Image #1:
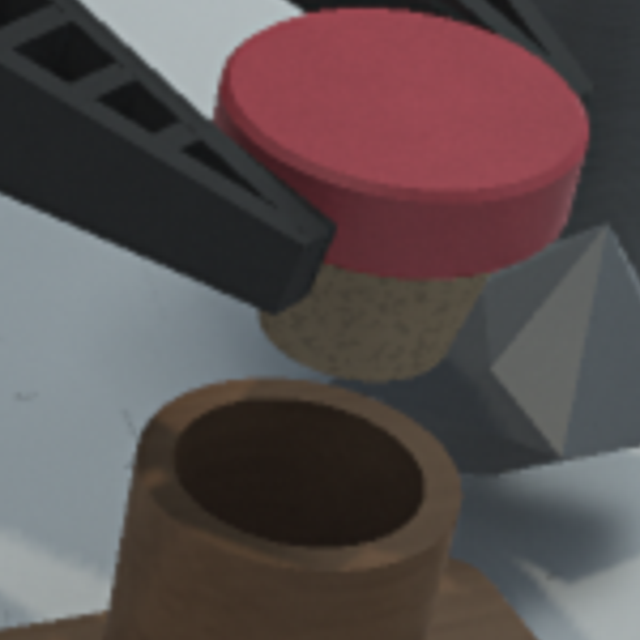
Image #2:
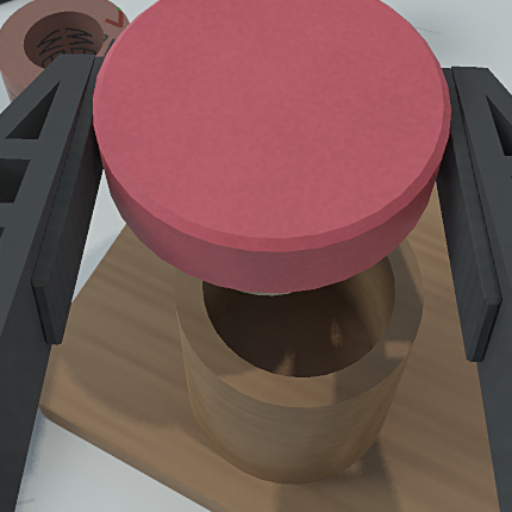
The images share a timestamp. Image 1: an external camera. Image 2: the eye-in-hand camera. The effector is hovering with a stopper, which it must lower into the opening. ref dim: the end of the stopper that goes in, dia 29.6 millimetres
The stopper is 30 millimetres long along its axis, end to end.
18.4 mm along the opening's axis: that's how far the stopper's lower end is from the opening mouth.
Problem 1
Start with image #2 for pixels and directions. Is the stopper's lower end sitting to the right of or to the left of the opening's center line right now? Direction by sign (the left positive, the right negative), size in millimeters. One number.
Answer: 5.3

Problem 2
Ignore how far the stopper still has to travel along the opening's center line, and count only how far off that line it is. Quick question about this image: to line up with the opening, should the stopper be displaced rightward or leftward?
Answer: It should be displaced rightward.
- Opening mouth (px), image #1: [298, 471]
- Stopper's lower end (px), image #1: [354, 326]
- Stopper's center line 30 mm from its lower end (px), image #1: [404, 99]
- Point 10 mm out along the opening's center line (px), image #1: [313, 402]
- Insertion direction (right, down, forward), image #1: [-0.06, 0.72, 0.69]
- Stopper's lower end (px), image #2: [267, 222]
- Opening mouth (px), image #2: [298, 282]
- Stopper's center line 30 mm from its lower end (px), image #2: [271, 90]
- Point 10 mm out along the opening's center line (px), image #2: [301, 252]
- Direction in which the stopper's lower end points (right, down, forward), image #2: [0.00, 0.63, 0.77]
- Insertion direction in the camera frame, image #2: [0.00, 0.63, 0.77]
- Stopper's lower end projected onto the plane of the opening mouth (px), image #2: [265, 281]
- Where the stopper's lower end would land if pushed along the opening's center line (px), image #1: [325, 454]
